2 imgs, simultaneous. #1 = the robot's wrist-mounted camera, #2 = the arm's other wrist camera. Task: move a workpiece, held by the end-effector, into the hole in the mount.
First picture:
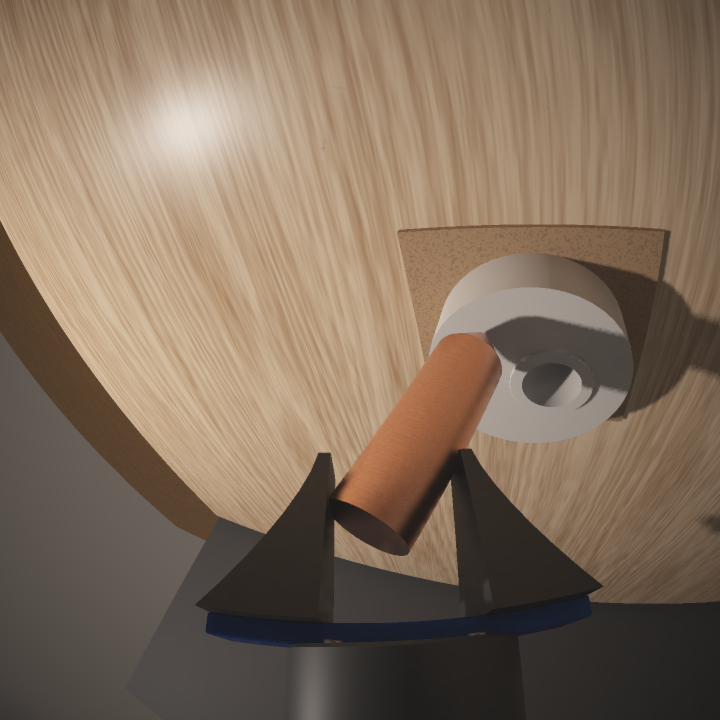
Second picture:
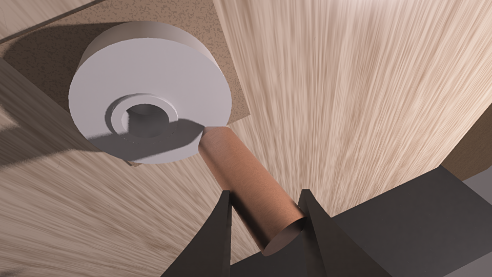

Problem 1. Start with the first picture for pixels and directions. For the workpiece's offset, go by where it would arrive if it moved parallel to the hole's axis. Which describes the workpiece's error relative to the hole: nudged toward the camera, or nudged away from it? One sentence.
It's nudged toward the camera.
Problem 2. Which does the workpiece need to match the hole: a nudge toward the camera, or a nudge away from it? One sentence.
It needs a nudge away from the camera.
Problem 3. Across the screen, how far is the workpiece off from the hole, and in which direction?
33.3 mm to the left
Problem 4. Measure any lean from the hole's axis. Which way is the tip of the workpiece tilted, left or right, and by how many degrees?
Right, 12 degrees
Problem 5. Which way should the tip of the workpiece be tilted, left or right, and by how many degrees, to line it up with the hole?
Left, 12 degrees
